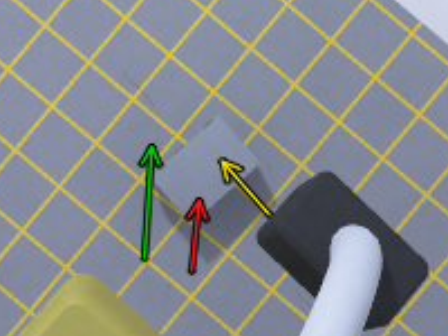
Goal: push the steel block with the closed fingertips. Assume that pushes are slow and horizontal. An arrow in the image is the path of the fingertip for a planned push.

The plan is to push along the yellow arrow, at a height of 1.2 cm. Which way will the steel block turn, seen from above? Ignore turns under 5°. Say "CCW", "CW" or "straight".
CCW
